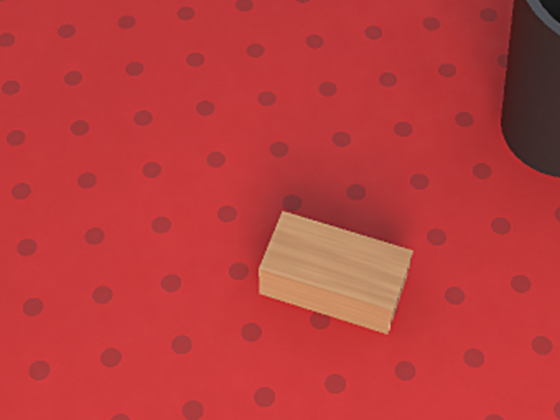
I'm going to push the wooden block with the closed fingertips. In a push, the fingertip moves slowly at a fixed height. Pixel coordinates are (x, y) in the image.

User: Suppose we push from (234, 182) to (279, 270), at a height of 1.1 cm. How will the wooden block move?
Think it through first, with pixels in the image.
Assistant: In the image, it goes mostly down.
The center of mass is at (335, 272).
The push's line passes left of the center of mass.
Pushing down, left of the center of mass, turns it counterclockwise.
Answer: It slides, and turns counterclockwise by about 25° (seen from above).
